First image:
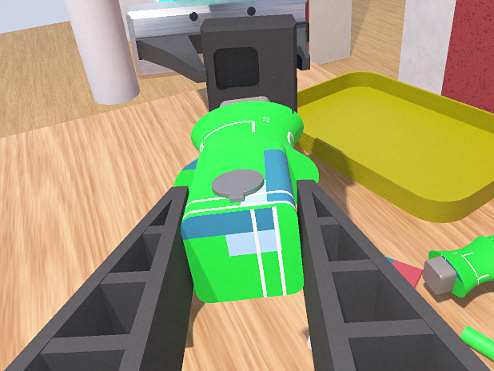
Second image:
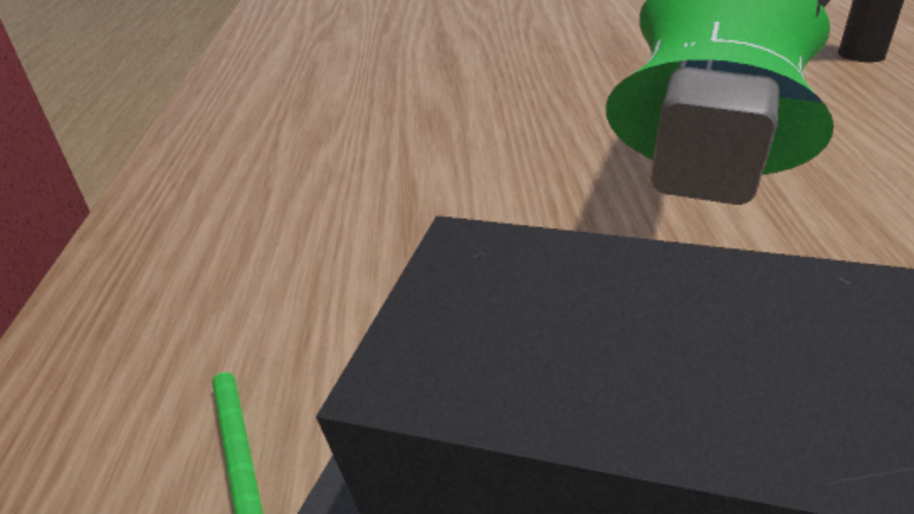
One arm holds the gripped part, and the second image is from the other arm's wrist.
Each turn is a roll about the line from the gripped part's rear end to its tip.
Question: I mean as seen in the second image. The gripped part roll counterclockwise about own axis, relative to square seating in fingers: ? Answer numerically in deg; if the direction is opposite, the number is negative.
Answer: -4
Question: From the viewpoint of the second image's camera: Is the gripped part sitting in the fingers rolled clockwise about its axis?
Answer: yes
